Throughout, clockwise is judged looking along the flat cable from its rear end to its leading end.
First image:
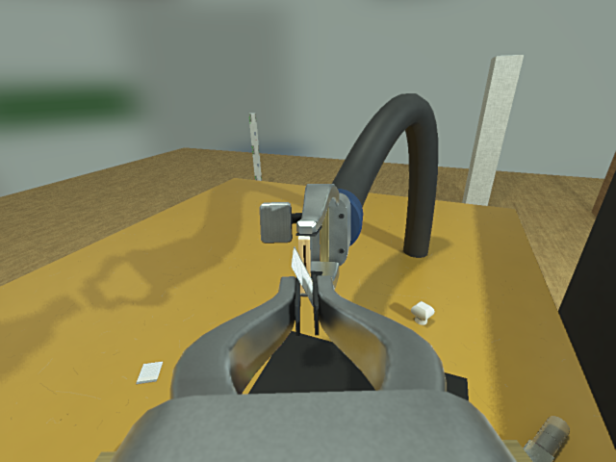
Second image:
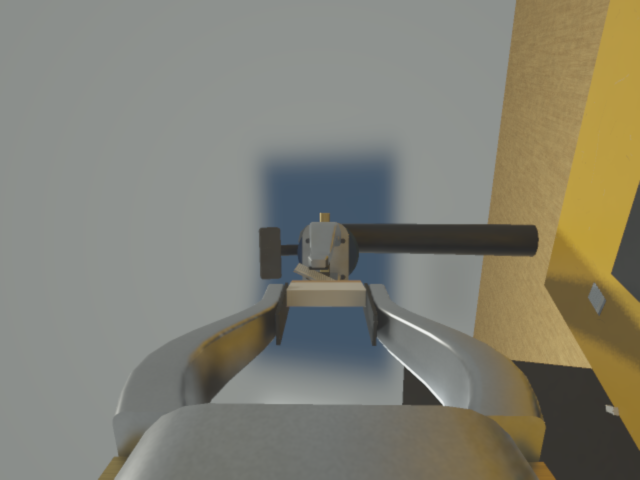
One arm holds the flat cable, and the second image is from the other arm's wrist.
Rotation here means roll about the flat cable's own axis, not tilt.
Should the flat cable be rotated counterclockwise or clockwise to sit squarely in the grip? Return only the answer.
clockwise
